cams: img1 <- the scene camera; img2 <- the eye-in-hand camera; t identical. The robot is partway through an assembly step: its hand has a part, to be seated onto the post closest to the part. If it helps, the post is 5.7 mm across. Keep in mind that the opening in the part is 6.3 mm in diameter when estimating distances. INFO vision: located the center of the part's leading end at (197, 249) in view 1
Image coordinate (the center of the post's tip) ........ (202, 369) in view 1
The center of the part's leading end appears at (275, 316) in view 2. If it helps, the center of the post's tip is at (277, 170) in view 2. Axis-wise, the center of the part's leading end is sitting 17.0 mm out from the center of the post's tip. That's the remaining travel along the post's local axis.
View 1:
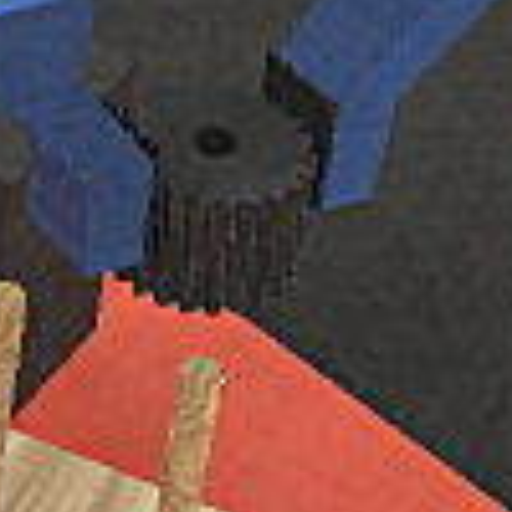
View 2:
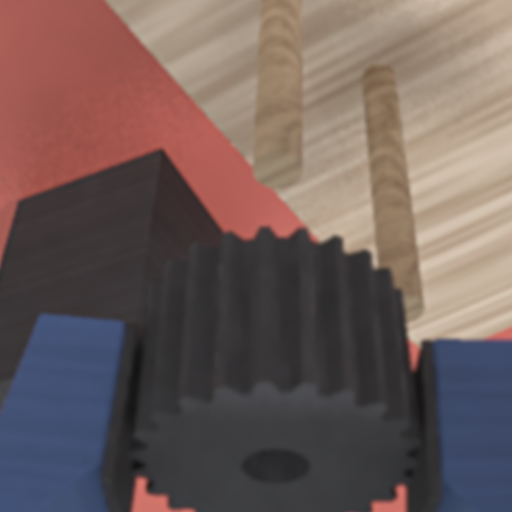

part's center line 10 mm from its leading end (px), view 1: (206, 191)
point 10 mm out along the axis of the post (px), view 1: (212, 313)
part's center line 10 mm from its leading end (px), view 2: (275, 394)
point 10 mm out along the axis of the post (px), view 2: (276, 233)
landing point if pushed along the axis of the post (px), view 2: (277, 203)
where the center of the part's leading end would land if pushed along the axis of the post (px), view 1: (180, 346)
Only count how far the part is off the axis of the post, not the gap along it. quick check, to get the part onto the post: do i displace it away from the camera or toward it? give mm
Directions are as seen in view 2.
toward the camera, 5.2 mm
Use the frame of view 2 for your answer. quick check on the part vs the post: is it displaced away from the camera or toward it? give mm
away from the camera, 5.2 mm
